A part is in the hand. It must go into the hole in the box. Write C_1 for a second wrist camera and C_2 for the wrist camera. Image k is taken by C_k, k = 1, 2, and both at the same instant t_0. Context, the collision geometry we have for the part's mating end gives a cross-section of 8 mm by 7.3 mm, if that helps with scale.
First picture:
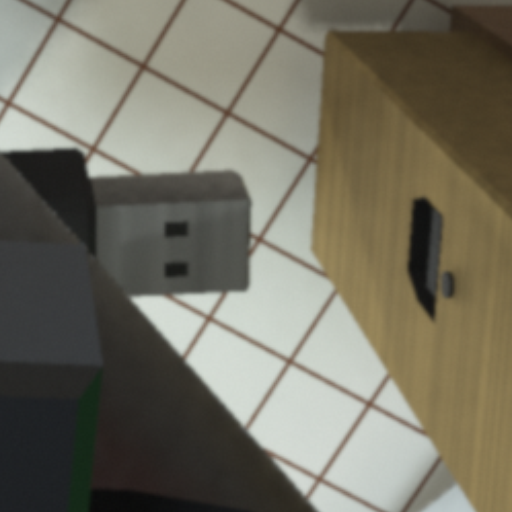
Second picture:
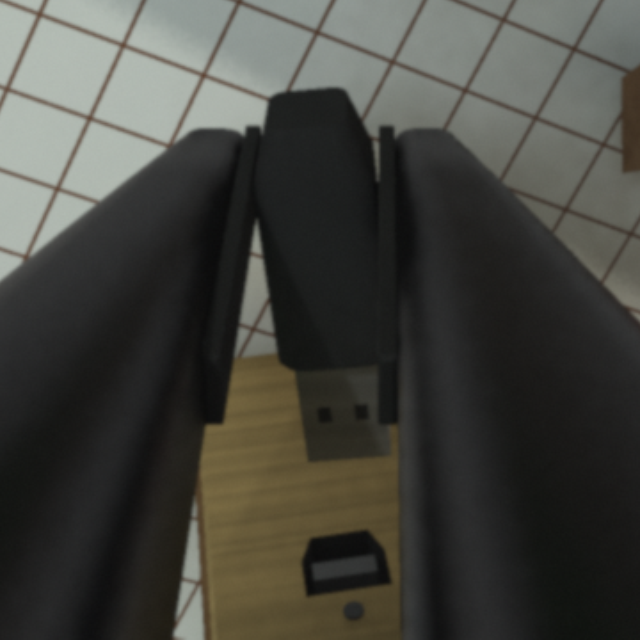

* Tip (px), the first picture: (242, 222)
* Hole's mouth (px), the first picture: (423, 252)
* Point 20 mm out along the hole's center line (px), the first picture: (166, 249)
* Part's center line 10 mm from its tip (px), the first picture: (114, 228)
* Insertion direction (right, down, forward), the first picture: [1.00, 0.01, 0.01]
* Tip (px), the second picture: (350, 435)
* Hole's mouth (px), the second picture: (344, 561)
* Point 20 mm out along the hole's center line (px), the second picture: (334, 399)
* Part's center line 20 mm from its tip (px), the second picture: (327, 264)
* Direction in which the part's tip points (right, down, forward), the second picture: [0.10, 0.92, 0.39]
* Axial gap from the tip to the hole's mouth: 13.8 mm
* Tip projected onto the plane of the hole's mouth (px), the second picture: (356, 544)
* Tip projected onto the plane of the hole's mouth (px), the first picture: (418, 224)

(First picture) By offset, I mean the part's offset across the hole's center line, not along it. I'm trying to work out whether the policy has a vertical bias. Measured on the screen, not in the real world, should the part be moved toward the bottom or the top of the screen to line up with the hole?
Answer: Bottom

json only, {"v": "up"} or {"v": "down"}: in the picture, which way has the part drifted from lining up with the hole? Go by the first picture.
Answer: {"v": "up"}

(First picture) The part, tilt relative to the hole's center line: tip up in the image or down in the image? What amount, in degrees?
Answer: 3° up

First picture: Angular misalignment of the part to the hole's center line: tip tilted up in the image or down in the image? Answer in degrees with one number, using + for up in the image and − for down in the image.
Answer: 3

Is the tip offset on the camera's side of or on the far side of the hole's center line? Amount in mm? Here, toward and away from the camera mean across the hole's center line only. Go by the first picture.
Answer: 1.3 mm to the far side

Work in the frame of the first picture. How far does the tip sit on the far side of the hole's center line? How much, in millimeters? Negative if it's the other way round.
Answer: 1.3

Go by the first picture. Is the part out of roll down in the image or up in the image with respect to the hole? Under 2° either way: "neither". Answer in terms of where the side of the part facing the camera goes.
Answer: Down

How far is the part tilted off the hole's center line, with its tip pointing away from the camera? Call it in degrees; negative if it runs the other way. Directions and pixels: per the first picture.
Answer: -1

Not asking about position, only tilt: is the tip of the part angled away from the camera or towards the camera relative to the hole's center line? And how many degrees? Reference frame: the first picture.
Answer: 1° towards

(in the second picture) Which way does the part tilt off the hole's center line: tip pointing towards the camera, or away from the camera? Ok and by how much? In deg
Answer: 0°
